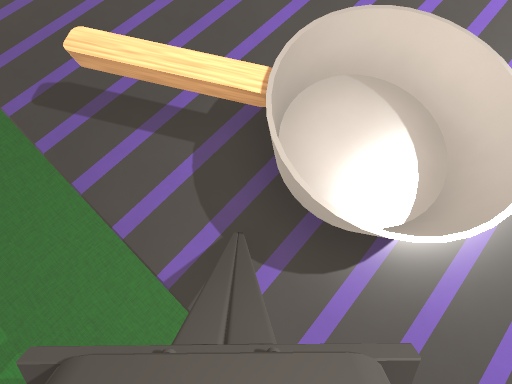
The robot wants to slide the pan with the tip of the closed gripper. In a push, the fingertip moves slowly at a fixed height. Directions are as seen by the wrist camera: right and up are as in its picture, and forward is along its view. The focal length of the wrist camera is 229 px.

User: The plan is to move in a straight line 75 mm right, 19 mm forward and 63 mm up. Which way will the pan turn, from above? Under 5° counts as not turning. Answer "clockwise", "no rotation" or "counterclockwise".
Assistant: no rotation

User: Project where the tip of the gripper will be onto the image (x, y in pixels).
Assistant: (332, 152)

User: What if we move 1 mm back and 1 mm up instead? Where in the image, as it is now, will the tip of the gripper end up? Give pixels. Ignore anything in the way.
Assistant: (238, 232)

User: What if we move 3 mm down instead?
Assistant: (238, 237)

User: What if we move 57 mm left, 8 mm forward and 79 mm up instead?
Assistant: (164, 128)

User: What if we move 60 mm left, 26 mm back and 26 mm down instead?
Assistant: (138, 283)

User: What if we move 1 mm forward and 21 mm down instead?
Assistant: (238, 262)

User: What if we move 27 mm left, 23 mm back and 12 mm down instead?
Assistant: (192, 258)

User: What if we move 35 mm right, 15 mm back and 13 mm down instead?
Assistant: (289, 257)
